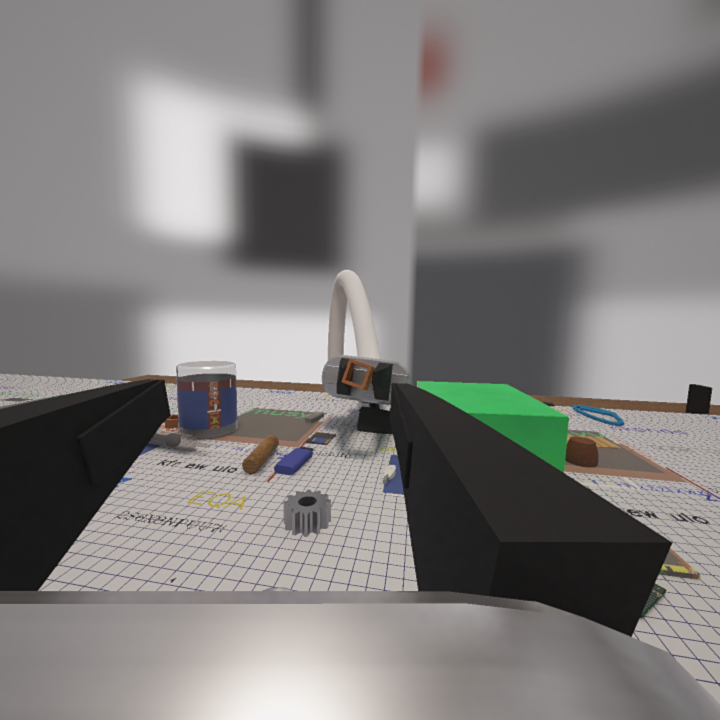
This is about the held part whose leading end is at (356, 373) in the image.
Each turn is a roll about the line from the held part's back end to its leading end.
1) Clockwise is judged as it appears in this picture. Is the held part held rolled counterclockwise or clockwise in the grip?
clockwise
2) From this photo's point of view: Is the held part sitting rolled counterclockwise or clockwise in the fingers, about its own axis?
clockwise
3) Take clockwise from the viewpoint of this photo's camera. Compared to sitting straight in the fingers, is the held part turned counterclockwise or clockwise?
clockwise
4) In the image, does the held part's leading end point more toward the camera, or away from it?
toward
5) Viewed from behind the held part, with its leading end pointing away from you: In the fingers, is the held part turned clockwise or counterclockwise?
counterclockwise
